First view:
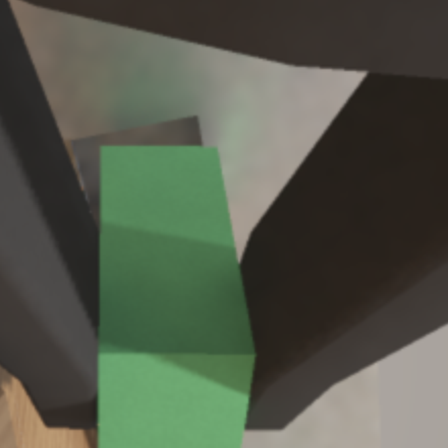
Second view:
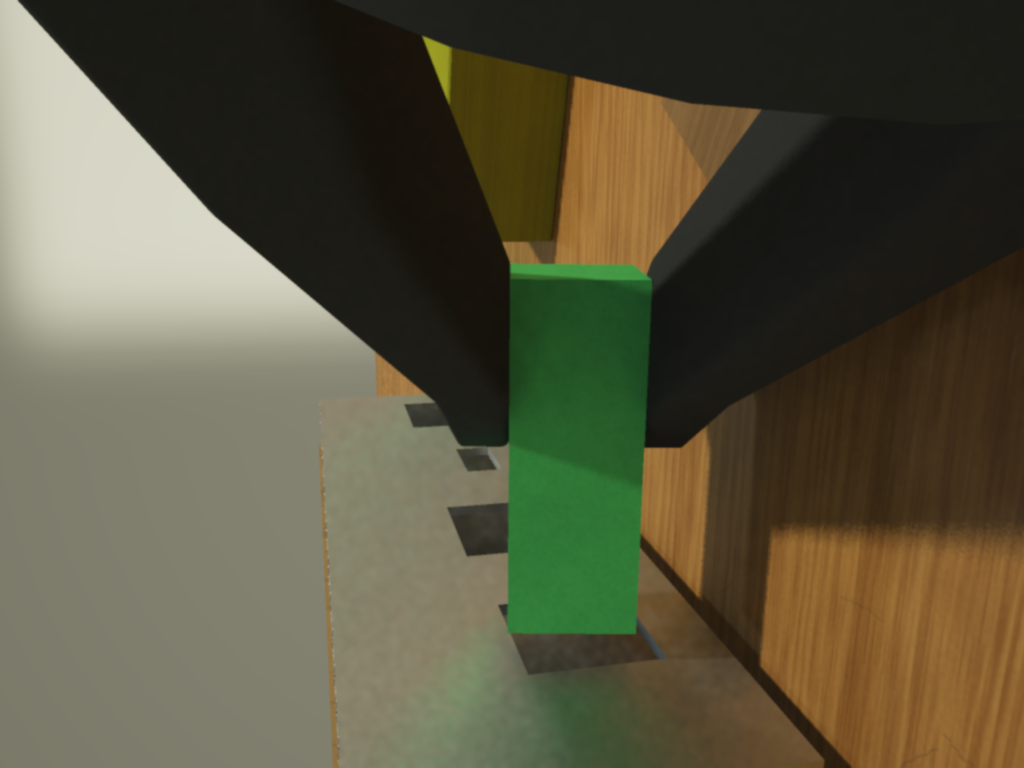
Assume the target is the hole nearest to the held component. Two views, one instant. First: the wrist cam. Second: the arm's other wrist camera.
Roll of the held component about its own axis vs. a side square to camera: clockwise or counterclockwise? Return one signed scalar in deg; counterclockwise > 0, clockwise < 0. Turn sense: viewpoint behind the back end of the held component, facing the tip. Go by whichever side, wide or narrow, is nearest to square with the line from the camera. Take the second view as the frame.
4.1
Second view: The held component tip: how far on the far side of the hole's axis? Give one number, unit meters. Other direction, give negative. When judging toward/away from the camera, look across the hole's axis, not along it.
-0.0005
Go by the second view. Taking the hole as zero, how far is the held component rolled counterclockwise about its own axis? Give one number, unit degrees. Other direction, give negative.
-12.8
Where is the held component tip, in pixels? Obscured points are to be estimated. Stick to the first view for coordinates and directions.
(156, 196)
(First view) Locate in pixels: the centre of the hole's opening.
(145, 183)
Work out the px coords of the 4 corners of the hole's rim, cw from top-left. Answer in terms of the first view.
(70, 140), (197, 115), (215, 223), (98, 244)
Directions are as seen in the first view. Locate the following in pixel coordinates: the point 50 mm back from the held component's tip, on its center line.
(170, 378)
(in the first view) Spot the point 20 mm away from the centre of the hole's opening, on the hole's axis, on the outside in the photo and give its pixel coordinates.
(149, 242)
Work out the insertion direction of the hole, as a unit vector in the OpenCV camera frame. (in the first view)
[0.00, -0.66, 0.75]
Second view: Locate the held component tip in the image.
(567, 602)
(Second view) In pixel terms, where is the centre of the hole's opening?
(577, 630)
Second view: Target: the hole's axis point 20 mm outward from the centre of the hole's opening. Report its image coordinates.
(581, 521)
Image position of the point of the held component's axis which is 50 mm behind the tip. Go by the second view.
(575, 312)
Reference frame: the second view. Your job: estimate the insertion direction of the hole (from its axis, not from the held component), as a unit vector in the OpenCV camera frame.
[-0.01, 0.97, 0.24]
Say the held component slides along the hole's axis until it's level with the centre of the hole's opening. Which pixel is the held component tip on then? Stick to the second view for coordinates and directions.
(567, 631)
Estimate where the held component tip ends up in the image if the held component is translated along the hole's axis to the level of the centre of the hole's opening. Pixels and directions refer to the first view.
(155, 181)
